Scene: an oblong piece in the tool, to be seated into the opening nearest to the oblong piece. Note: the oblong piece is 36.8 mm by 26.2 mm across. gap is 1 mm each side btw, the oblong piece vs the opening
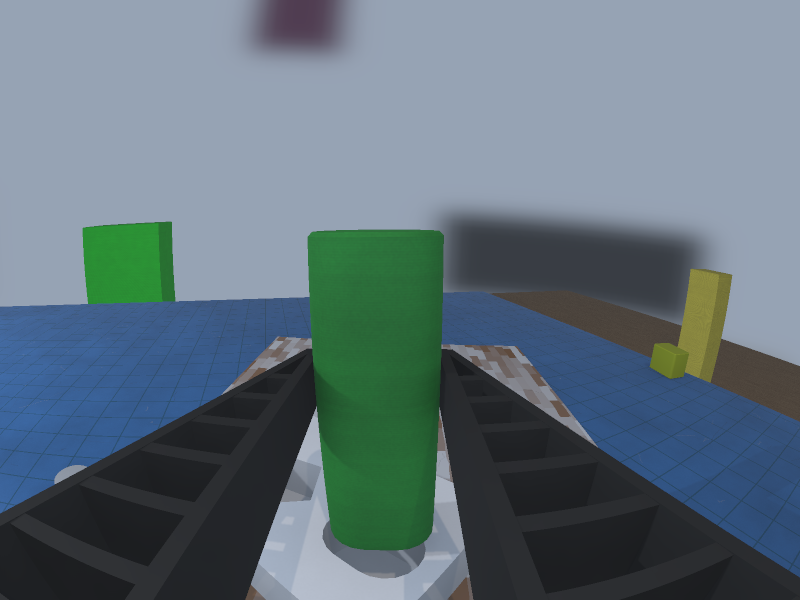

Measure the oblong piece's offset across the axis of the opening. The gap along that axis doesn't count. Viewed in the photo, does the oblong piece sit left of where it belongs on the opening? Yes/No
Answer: No
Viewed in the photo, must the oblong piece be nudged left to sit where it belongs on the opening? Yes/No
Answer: Yes
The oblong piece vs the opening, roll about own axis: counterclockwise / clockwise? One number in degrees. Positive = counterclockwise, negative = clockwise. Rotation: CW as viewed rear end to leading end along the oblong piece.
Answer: 37.3
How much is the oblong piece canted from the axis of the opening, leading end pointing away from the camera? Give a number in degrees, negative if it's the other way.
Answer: -0.9
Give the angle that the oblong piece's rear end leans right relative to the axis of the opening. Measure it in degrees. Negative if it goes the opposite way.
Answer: -2.1
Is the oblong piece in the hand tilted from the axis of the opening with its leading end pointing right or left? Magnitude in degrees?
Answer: right, 2.1°
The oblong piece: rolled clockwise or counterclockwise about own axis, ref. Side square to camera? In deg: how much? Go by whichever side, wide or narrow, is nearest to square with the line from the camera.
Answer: clockwise, 3.6°
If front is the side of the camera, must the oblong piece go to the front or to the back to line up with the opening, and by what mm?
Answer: To the front, 5.3 mm.
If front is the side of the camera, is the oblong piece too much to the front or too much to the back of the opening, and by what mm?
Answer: Too much to the back, 5.3 mm.
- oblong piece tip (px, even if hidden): (381, 526)
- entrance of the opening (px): (373, 540)
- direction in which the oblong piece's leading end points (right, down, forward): [0.00, 0.98, 0.18]
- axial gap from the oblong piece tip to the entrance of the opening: 2.3 mm
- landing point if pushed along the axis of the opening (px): (381, 530)
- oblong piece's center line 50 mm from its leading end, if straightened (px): (384, 410)
